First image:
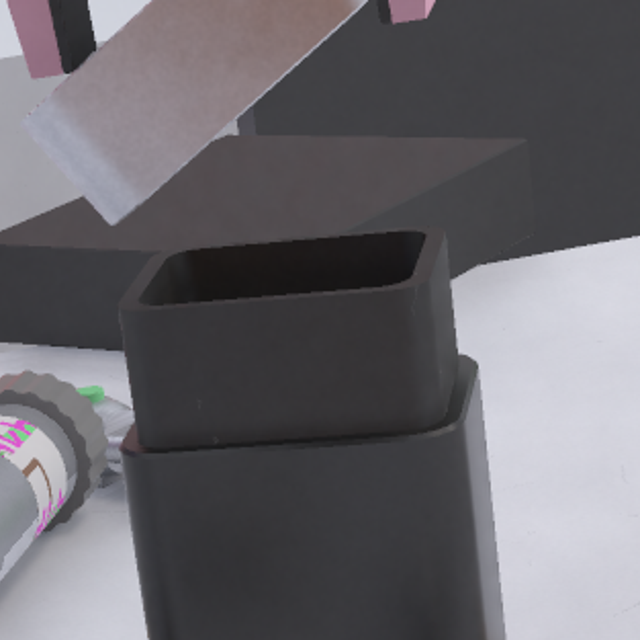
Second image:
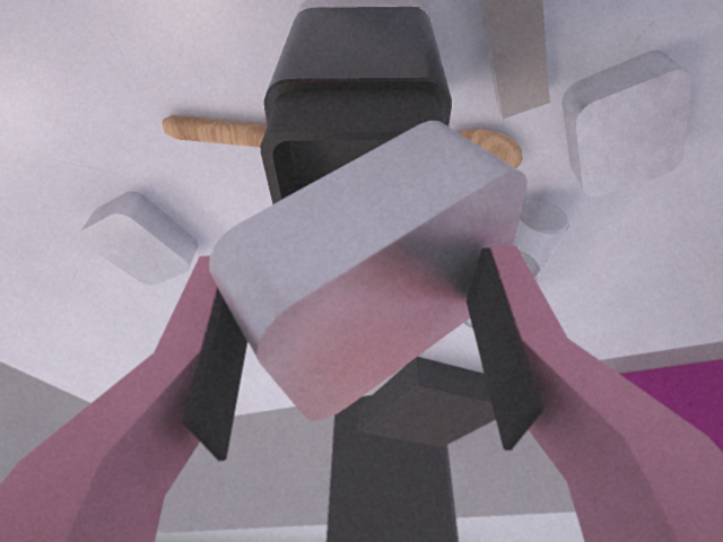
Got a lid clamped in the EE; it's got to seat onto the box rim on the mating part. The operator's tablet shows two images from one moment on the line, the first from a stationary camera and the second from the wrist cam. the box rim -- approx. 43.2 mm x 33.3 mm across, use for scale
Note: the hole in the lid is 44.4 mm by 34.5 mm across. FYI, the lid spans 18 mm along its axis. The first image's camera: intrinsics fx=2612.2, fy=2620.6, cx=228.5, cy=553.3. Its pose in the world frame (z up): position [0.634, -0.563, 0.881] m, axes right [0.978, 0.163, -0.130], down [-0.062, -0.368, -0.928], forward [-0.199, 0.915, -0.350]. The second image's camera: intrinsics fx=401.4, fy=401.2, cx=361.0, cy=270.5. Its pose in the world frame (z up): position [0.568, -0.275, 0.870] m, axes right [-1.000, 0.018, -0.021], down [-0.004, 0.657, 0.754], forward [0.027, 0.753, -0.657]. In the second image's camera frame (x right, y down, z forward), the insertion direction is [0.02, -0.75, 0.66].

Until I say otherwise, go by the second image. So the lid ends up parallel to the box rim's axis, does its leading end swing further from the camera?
no
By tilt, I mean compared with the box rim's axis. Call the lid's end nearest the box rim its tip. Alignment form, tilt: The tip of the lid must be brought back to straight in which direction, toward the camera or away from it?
The tip must be brought back 3° toward the camera.
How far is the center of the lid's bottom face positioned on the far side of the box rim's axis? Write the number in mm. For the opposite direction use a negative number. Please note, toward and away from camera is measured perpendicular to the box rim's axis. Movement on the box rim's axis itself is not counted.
-7.0
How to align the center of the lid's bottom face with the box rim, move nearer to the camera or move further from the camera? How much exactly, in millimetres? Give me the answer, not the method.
further, 7.0 mm
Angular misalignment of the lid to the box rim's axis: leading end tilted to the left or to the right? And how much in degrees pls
left, 35°
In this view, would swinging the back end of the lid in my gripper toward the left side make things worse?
No
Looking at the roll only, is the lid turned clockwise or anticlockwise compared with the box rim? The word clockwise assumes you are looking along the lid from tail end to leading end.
anticlockwise
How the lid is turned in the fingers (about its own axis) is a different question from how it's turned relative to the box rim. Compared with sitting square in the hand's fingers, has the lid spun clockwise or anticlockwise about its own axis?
anticlockwise
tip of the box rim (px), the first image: x=284, y=267
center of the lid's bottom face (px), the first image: x=251, y=93
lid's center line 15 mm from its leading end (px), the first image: x=176, y=8
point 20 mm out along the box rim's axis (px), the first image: x=266, y=125
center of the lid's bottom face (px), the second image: x=352, y=248
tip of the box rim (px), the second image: x=356, y=193
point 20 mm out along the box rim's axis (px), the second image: x=353, y=251
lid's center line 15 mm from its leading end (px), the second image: x=399, y=299
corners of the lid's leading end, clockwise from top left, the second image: x=190, y=248, x=451, y=105, x=446, y=248, x=275, y=360
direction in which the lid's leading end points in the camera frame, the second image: [-0.55, -0.62, 0.56]
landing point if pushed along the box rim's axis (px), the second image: x=356, y=169
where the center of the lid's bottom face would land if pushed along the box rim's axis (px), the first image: x=275, y=280
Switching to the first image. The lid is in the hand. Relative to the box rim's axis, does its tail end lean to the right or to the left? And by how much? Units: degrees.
left, 34°
